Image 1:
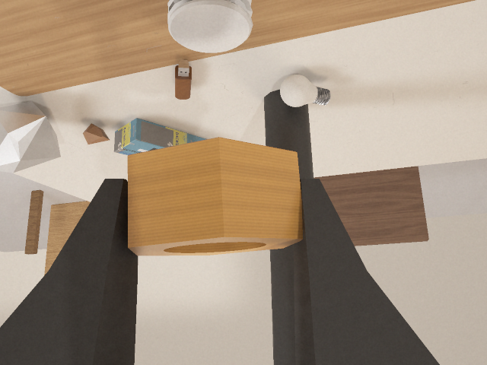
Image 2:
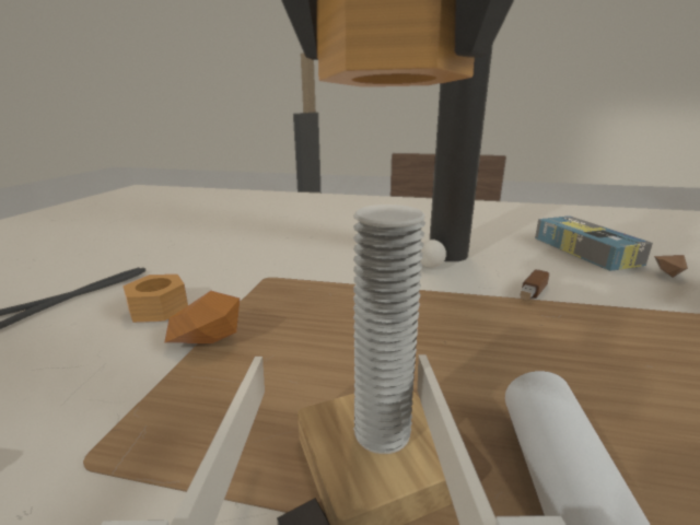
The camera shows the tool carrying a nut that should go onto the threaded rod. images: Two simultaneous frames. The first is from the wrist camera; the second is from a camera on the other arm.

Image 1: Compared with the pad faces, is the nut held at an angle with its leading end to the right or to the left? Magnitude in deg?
Left, 4°
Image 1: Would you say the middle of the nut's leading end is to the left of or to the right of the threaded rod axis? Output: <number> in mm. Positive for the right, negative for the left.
0.0
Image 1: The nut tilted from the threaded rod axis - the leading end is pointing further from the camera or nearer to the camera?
Nearer
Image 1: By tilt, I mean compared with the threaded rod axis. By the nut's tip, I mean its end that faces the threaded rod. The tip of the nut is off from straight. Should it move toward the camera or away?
away
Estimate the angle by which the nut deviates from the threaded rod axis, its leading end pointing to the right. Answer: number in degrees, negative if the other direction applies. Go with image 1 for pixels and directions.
-2
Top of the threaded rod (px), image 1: [210, 30]
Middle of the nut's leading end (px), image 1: [211, 166]
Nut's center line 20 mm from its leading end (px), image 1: [215, 246]
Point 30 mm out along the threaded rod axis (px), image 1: [211, 131]
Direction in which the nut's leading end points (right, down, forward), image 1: [-0.06, -0.97, 0.23]
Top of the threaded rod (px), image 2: [389, 212]
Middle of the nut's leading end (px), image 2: [393, 79]
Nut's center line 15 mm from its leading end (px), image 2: [395, 20]
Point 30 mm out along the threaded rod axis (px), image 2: [392, 114]
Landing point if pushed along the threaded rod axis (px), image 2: [389, 212]
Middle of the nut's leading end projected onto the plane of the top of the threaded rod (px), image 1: [210, 30]
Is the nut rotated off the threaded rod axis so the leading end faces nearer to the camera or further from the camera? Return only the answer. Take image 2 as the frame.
Nearer
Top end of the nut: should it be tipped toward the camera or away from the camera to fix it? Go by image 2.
toward
